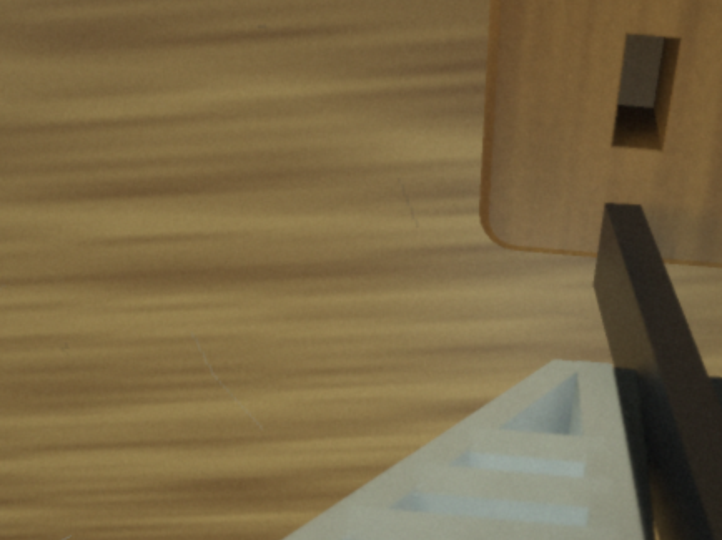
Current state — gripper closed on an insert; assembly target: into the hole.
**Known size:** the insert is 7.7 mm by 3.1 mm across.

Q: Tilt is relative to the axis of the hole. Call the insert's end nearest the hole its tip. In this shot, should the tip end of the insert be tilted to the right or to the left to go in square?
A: It should be tilted to the right.

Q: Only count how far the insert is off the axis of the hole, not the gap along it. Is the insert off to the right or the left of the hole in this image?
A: The left

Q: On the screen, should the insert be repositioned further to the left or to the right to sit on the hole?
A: It should be repositioned further to the right.

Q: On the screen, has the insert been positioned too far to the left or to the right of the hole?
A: It has been positioned too far to the left.

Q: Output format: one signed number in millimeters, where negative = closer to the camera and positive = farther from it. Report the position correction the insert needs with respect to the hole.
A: -12.2

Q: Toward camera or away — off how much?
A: 12.2 mm away from the camera.
